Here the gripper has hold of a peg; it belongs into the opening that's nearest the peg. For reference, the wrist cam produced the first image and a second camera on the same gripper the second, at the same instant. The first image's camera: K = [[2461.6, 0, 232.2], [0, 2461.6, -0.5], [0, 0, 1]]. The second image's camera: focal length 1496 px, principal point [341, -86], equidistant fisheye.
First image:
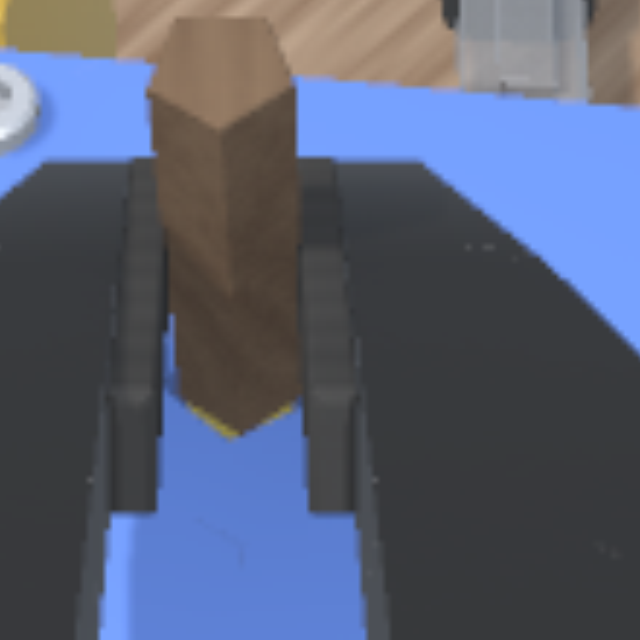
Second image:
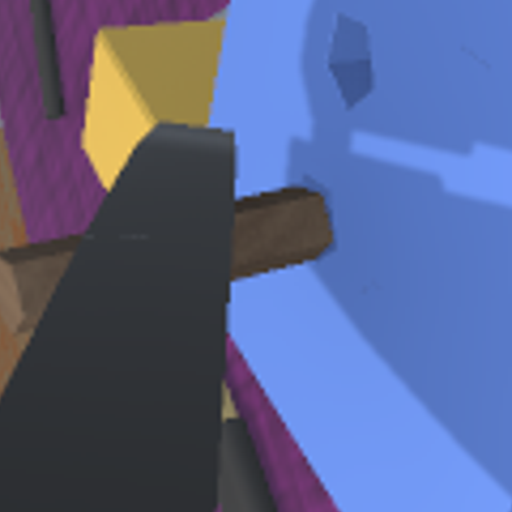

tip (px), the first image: [241, 378]
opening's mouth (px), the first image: [238, 375]
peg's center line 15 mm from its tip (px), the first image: [231, 225]
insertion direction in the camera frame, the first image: [0.00, 0.69, 0.72]
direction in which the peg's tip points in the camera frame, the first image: [0.04, 0.62, 0.78]
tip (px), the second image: [312, 220]
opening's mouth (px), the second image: [314, 218]
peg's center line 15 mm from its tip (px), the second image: [155, 258]
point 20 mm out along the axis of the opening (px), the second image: [94, 250]
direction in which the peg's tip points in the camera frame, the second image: [0.83, -0.11, 0.54]
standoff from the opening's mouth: 0.4 mm
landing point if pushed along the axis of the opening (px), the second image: [317, 220]
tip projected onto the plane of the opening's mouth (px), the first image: [241, 383]

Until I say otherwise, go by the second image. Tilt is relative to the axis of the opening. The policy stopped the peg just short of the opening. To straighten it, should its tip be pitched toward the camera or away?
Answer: Its tip should be pitched toward the camera.

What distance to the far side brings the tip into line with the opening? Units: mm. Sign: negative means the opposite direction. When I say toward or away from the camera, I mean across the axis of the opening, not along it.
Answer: 0.6

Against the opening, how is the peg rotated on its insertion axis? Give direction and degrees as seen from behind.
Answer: Anticlockwise 7.0°

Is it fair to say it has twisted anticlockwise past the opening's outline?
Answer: Yes

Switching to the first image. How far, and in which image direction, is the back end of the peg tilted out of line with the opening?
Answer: 2.1° to the left

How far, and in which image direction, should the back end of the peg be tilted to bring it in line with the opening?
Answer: 2.1° to the right
